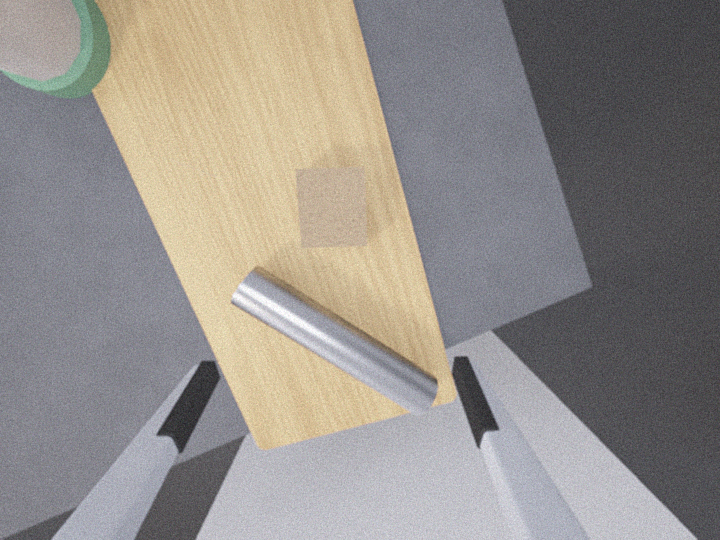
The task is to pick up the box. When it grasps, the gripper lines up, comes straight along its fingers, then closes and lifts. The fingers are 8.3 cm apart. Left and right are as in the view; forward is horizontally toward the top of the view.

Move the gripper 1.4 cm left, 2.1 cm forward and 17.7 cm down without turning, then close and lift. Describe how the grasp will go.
It's held firmly, and lifts cleanly.

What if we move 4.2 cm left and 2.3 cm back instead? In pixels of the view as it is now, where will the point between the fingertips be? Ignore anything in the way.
(223, 421)

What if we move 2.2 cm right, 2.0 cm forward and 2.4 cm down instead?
(391, 290)

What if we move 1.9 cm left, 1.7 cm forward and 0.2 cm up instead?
(277, 324)

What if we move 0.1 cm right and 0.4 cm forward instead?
(337, 356)

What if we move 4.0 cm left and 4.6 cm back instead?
(236, 471)

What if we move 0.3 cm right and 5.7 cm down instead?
(349, 308)

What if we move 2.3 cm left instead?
(270, 366)
